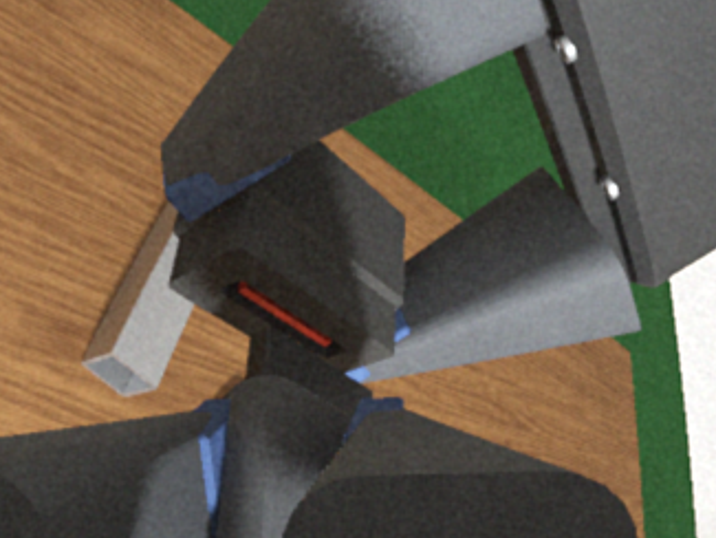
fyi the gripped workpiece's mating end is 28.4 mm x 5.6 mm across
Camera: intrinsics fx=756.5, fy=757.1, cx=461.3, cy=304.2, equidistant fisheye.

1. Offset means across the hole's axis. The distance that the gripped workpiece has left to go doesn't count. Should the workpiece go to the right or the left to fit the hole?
It should go to the left.
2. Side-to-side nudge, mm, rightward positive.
-6 mm
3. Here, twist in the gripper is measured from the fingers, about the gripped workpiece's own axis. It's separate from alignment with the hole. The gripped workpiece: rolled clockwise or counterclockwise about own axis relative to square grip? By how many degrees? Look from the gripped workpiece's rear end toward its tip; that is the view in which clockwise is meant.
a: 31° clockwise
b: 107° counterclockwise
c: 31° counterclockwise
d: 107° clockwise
c
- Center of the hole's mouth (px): (286, 322)
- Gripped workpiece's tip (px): (314, 365)
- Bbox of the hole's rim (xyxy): [216, 279, 349, 359]
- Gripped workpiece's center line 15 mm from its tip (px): (309, 443)
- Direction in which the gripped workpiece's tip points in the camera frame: [-0.04, -0.82, 0.56]
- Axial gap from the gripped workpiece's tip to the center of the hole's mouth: 0.008 m
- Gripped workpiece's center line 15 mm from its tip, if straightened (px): (309, 443)
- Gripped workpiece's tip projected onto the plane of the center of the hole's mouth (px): (317, 327)
